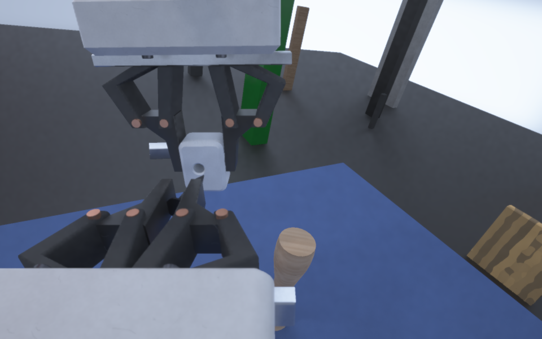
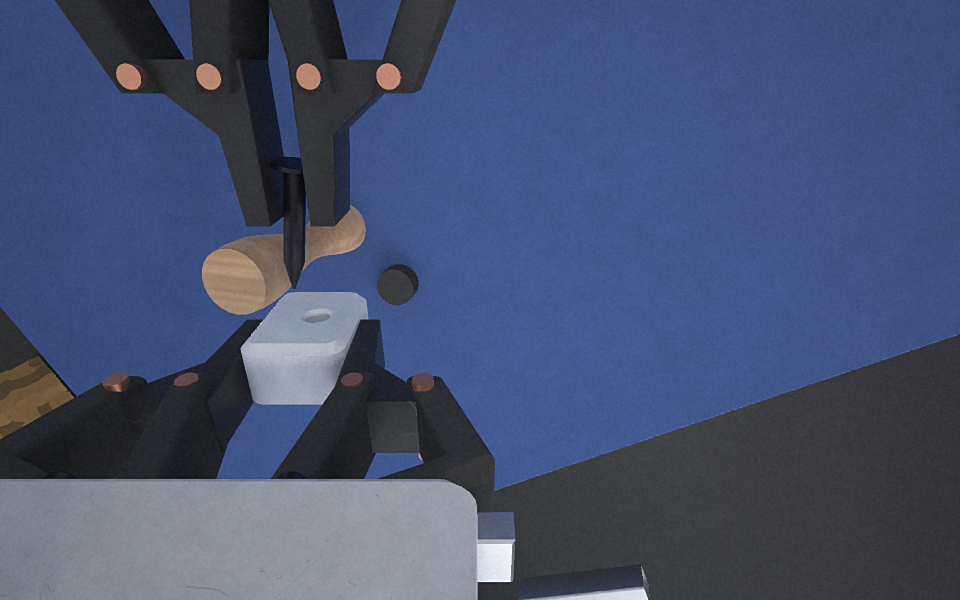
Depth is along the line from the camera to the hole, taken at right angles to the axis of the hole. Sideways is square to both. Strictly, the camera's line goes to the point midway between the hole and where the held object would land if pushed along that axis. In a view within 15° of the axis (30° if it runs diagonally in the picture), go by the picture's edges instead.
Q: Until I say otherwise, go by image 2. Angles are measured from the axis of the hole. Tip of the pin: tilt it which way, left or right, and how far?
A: 9° to the right
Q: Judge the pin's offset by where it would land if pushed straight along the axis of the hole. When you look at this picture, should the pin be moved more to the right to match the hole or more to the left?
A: right
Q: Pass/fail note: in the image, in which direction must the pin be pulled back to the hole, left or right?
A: Right
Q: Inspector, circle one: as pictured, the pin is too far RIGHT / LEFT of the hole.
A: Left
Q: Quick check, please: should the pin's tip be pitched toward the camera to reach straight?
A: Yes
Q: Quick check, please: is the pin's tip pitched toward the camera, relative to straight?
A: No
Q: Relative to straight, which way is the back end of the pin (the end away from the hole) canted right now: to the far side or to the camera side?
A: Camera side
